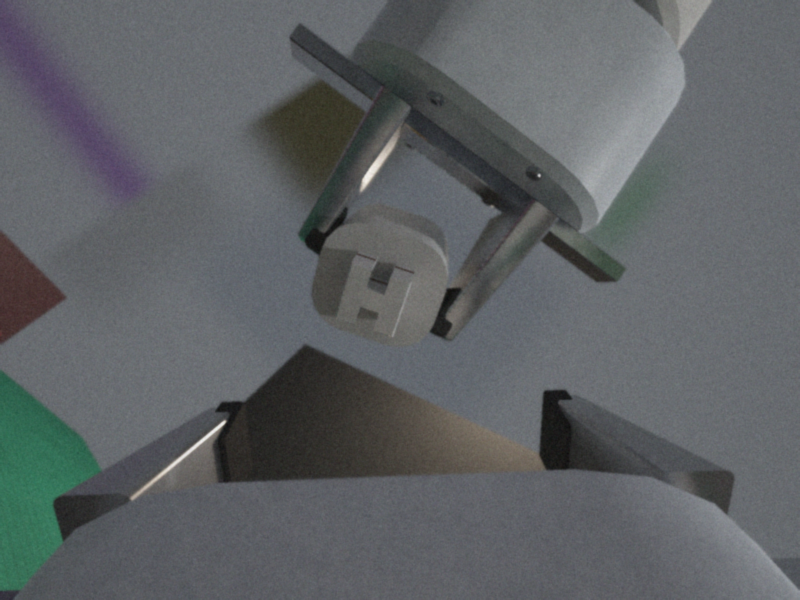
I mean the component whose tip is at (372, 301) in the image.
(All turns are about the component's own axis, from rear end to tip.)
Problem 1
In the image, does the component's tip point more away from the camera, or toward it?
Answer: toward
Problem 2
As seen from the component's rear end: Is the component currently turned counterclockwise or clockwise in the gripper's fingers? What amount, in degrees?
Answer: 17° clockwise
